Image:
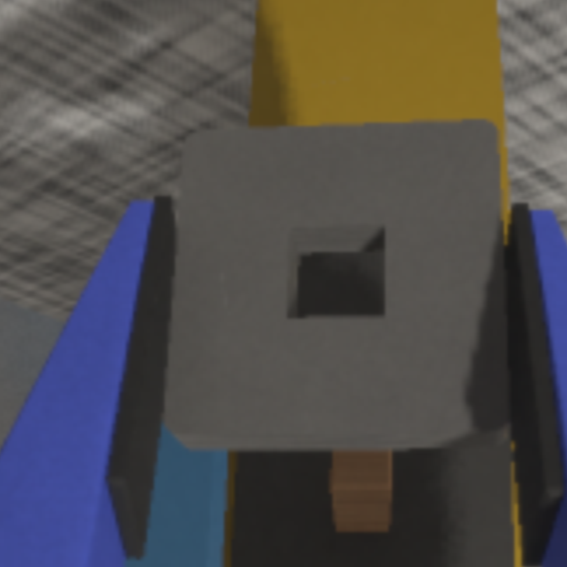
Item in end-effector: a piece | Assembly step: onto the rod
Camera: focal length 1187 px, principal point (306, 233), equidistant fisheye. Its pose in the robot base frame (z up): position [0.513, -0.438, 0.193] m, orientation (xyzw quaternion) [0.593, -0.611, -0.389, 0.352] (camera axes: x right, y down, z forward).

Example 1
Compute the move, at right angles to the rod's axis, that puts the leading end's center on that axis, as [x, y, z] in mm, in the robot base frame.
[0.0, -1.7, -0.4]

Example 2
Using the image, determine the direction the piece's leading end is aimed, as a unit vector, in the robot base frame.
[-1.00, -0.08, -0.05]

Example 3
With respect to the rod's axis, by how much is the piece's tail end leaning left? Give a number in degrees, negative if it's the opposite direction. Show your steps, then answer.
Leading end at (343, 294)
10 mm back along its center line: (333, 260)
If it were straight, that would be at (341, 256)
The difference has a component of 8.1 px left
At about 9.5 px/mm, that's 8.1 / 9.5 = 0.9 mm
Its tail end leans asin(0.9 / 10) = 5° that way, so its leading end points right
Answer: 5

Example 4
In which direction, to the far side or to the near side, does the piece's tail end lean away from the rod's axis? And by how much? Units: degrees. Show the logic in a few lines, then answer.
Leading end at (343, 294)
10 mm back along its center line: (333, 260)
If it were straight, that would be at (341, 256)
The difference has a component of 3.7 px to the near side
At about 8.56 px/mm, that's 3.7 / 8.56 = 0.4 mm
Its tail end leans asin(0.4 / 10) = 2° that way, so its leading end points to the far side
Answer: Near side, 2°

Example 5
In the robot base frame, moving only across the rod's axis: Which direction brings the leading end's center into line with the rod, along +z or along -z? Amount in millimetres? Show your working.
Move right ≈ 1.7 mm, along [0.00, -1.00, -0.05]
Move to the far side ≈ 0.3 mm, along [0.00, 0.05, -1.00]
z: 1.7 × -0.05 + 0.3 × -1.0 = -0.4 mm
Answer: -z, 0.4 mm

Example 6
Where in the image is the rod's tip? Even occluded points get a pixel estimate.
(362, 459)

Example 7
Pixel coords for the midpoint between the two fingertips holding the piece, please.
(340, 242)

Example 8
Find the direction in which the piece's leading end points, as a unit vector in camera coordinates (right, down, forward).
[0.13, 0.41, 0.90]

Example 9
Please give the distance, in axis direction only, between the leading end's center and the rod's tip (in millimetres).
69.1 mm

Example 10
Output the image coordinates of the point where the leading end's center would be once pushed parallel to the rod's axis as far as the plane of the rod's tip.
(351, 461)
